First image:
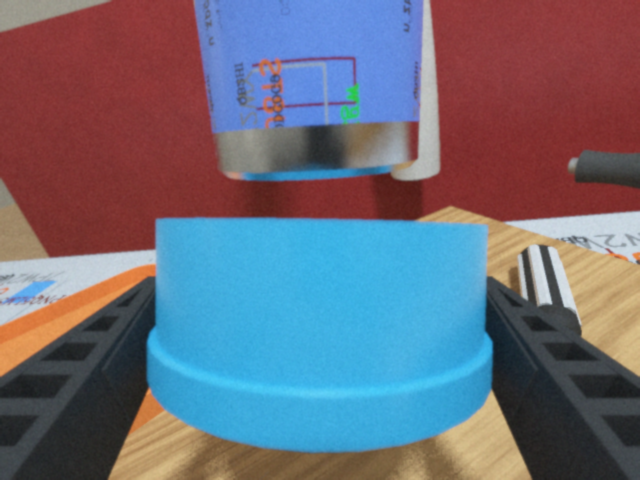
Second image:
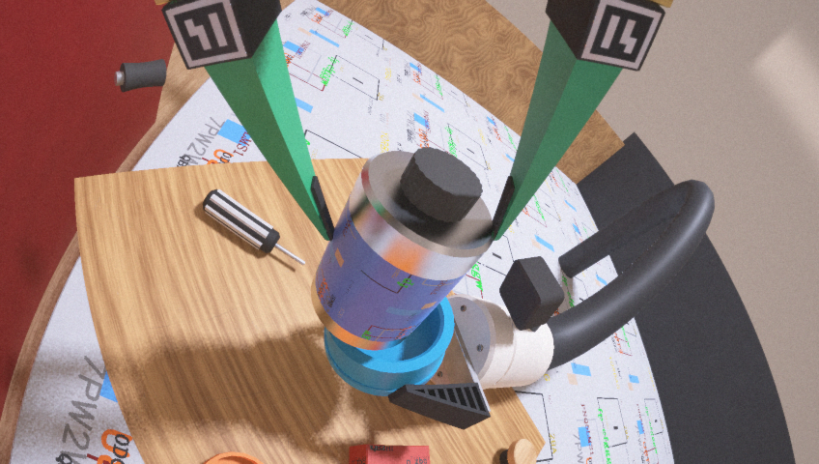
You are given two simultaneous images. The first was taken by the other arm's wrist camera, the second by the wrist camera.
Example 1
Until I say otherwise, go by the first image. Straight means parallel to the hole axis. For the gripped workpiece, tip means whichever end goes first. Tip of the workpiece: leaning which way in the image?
Right

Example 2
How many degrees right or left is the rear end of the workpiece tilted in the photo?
4° left.

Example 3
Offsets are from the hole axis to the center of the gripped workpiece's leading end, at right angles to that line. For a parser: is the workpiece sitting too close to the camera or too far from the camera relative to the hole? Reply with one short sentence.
It is too far from the camera.

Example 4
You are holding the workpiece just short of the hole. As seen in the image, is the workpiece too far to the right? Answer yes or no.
No

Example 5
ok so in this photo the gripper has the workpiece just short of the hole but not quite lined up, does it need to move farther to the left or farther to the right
farther to the right

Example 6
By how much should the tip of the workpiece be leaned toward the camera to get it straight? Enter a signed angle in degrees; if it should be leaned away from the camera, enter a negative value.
15°

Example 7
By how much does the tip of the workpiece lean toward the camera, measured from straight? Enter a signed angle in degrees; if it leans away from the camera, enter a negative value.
-15°

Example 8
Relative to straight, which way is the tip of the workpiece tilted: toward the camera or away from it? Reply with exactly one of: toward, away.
away
